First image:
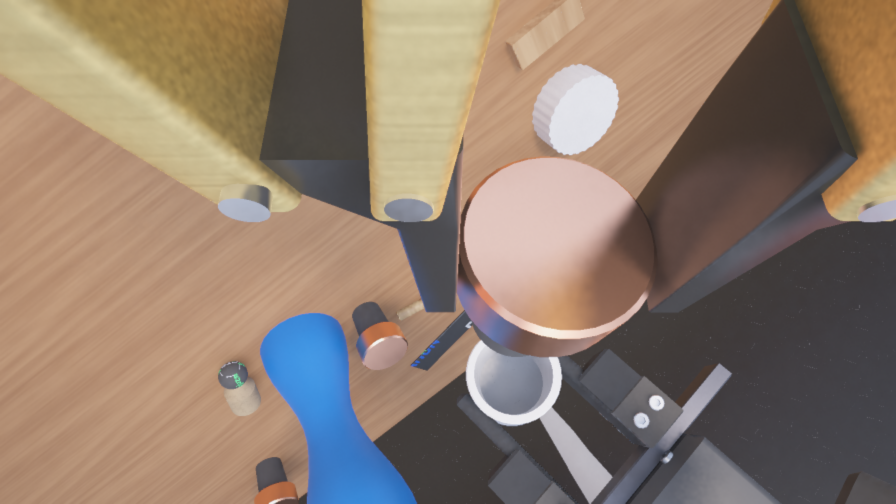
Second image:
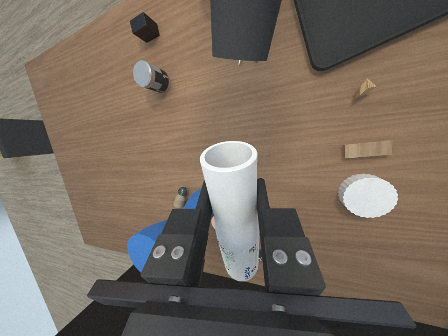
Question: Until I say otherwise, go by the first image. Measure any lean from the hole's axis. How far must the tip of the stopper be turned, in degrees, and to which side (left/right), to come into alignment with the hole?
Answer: 9 degrees, right
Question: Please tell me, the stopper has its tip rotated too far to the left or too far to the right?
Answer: Too far to the left.
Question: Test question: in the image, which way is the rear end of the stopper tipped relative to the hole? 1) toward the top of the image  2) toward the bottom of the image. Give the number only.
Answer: 1
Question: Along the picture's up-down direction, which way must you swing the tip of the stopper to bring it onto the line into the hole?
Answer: Upward
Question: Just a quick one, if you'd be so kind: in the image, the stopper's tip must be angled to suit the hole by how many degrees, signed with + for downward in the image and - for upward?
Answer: -6°
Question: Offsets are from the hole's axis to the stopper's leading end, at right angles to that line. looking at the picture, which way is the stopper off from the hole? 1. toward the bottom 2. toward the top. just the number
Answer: 2
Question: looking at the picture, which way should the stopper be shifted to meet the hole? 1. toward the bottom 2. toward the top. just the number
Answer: 1
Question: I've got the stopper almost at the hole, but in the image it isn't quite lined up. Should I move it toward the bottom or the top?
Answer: bottom
